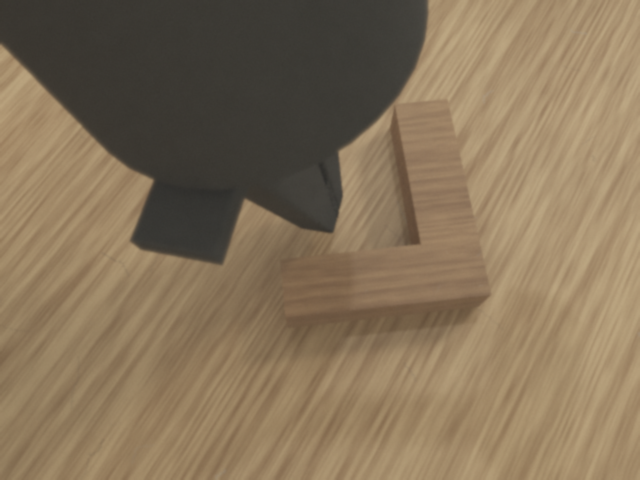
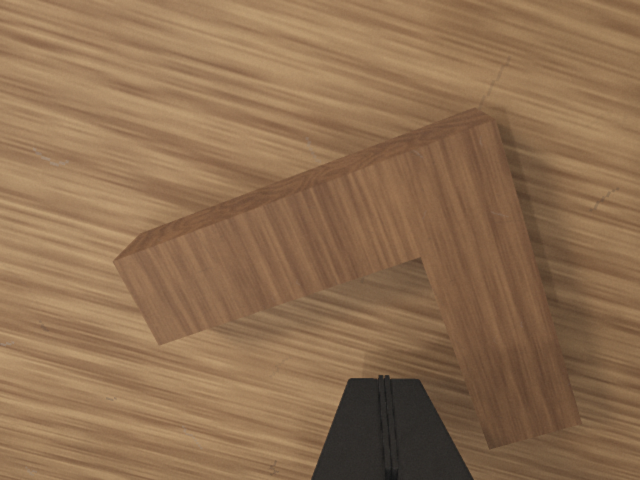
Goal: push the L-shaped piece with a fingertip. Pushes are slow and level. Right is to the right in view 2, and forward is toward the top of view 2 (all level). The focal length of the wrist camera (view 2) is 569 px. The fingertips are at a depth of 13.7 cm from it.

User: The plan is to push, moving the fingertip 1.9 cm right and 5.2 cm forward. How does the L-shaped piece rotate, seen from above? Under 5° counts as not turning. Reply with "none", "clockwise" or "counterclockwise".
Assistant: counterclockwise

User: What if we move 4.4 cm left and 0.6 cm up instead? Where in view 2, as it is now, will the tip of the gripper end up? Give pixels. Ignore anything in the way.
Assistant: (195, 405)

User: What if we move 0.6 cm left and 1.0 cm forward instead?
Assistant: (358, 359)
